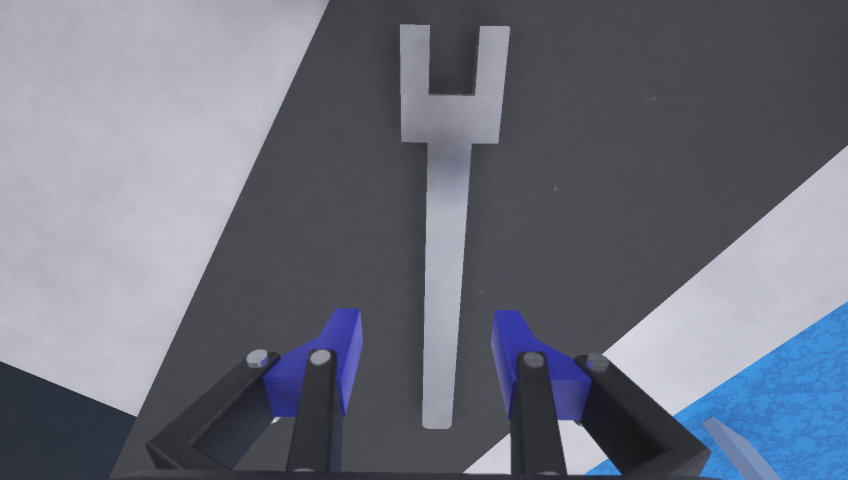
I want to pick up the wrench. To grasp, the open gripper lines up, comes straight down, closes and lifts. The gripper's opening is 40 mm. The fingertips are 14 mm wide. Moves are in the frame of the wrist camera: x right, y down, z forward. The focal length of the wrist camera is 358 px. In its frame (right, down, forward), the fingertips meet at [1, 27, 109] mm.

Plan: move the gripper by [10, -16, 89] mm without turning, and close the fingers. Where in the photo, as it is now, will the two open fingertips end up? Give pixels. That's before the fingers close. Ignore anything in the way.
[407, 259] and [479, 260]

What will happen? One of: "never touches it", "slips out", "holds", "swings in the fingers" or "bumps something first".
holds
